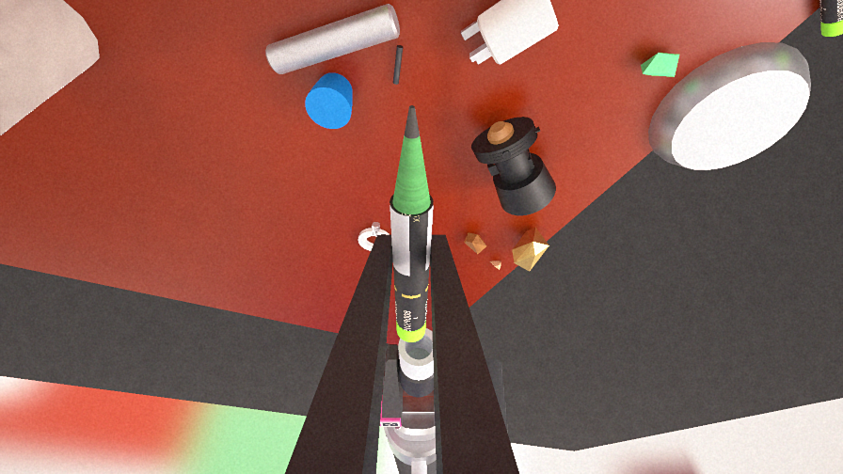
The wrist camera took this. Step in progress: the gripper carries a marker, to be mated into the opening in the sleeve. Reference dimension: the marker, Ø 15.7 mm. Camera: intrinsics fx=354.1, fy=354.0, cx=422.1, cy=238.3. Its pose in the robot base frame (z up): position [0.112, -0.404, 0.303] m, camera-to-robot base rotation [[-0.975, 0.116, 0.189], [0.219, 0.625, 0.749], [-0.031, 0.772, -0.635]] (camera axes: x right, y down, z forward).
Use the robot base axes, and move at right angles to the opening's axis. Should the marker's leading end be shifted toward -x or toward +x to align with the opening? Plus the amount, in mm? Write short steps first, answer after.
Move to the right ≈ 4.3 mm, along [-0.97, 0.23, -0.05]
Move away from the viewer ≈ -1.8 mm, along [0.05, -0.01, -1.00]
x: 4.3 × -0.97 + -1.8 × 0.05 = -4.3 mm
=> 4.3 mm -x
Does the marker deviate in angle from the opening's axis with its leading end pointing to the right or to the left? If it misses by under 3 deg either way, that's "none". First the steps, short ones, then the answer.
Leading end at [411, 329]
50 mm back along its center line: [411, 273]
If it were straight, that would be at [409, 279]
The difference has a component of 1.7 px to the right
At about 2.28 px/mm, that's 1.7 / 2.28 = 0.7 mm
Its rear end leans asin(0.7 / 50) = 1° that way, so its leading end points to the left
=> none
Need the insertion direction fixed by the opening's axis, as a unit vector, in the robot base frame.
[0.23, 0.97, 0.00]
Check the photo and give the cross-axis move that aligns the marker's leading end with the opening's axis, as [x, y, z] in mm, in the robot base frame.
[-4.2, 1.0, 1.6]
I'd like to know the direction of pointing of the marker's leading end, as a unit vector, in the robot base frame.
[0.24, 0.97, 0.07]
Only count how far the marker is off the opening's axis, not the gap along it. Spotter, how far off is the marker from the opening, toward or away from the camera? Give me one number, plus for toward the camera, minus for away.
-1.8 mm
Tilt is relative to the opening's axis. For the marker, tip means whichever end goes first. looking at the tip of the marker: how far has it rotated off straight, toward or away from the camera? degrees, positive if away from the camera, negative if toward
-4°
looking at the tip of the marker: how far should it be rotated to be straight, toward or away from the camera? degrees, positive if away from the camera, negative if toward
+4°
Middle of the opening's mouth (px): [418, 345]
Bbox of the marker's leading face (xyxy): [398, 318, 423, 341]
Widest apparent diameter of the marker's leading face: 25 px
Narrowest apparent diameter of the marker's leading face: 22 px
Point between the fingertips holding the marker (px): [411, 243]
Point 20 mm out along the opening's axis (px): [419, 330]
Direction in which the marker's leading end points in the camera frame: [-0.03, 0.69, 0.73]
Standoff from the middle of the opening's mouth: 17.3 mm
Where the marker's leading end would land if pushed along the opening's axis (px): [411, 342]
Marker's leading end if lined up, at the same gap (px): [418, 332]
